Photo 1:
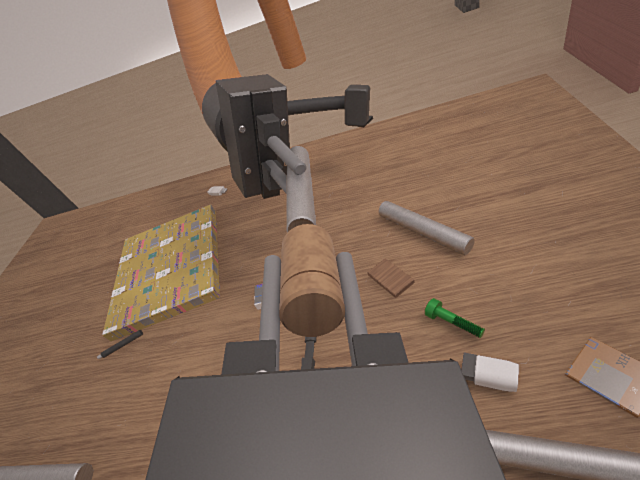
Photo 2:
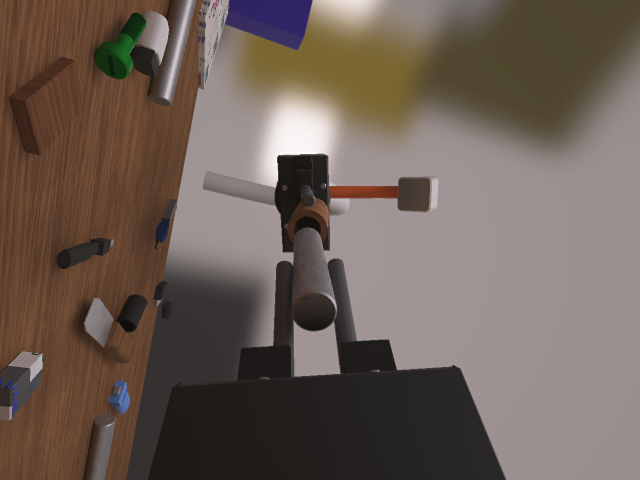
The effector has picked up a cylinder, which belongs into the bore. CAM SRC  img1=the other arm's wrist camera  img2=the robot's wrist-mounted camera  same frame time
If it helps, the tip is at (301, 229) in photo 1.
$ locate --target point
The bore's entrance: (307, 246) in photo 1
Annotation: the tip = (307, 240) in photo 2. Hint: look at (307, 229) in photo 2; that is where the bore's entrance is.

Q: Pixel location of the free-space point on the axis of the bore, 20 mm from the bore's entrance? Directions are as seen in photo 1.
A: (306, 227)

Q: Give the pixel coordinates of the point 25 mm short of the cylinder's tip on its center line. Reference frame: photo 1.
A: (300, 205)

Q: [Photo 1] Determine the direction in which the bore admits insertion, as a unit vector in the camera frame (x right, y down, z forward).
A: [0.08, 0.55, -0.83]

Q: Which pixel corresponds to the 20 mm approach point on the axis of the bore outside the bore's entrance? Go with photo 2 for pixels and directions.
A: (304, 238)

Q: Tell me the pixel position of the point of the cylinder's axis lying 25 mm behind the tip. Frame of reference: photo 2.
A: (308, 252)

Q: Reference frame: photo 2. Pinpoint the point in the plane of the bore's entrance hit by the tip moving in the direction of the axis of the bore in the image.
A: (309, 233)

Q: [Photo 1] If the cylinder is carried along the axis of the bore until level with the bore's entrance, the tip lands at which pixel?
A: (302, 244)

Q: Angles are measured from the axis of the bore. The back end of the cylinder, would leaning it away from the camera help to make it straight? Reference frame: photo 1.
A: Yes

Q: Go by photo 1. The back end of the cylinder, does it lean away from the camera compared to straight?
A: No

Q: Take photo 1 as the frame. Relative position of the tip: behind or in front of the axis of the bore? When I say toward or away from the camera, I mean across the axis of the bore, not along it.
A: in front

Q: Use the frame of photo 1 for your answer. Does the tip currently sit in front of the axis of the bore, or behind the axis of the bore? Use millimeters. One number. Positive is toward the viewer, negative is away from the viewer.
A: 1.2
